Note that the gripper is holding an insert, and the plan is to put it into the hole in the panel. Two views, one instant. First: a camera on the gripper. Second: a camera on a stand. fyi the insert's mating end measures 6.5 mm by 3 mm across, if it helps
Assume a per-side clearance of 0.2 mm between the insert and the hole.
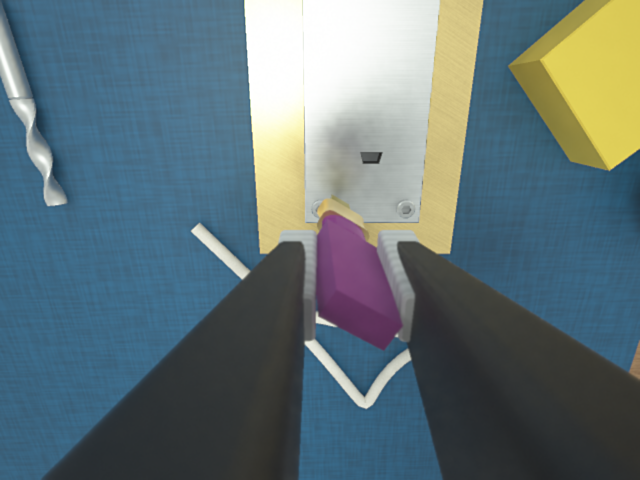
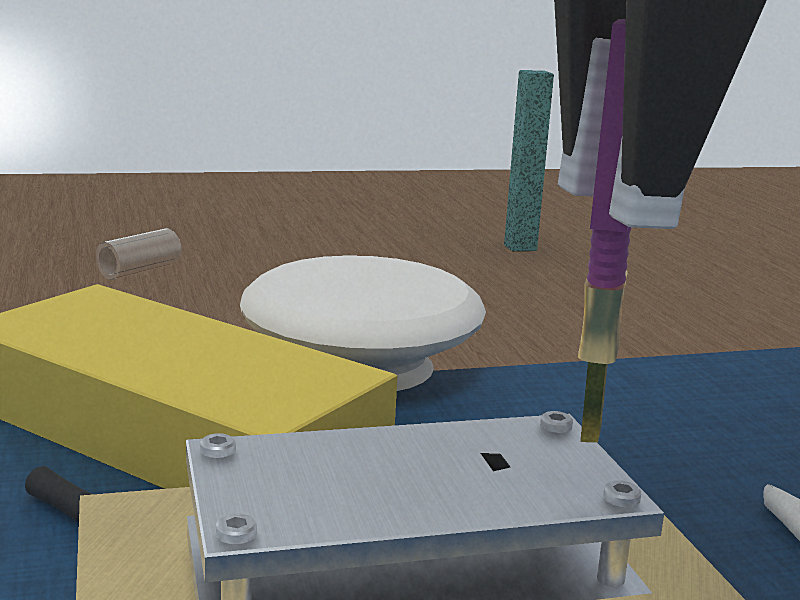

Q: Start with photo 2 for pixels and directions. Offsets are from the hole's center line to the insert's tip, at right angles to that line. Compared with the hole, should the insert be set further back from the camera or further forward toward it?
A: Further back
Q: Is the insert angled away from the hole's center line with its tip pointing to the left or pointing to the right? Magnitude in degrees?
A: 1° right
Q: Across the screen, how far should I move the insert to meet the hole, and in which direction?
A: 16.5 mm to the left
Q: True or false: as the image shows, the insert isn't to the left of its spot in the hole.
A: True
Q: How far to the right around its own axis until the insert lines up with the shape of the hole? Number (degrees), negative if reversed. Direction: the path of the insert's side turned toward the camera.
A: 31
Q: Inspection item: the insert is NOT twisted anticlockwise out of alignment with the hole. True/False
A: True
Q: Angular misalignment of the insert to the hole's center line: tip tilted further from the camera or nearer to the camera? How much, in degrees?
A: 0°
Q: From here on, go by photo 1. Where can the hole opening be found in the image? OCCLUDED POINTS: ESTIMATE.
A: [371, 158]
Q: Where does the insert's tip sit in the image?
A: [337, 202]
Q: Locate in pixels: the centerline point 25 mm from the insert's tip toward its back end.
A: [342, 225]
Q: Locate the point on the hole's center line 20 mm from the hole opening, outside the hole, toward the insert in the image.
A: [380, 167]
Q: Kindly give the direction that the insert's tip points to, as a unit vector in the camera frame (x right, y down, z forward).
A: [0.00, -0.33, 0.94]
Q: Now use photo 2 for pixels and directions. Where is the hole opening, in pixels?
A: [496, 461]
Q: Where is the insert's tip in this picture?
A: [590, 435]
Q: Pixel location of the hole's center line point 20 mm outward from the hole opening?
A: [505, 362]
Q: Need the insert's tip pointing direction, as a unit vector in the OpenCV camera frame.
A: [-0.03, 0.95, 0.33]
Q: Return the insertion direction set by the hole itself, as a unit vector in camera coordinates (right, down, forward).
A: [-0.05, 0.95, 0.32]
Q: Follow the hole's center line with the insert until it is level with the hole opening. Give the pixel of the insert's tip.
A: [584, 485]
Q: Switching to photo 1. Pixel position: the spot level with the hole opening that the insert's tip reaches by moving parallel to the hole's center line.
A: [336, 195]
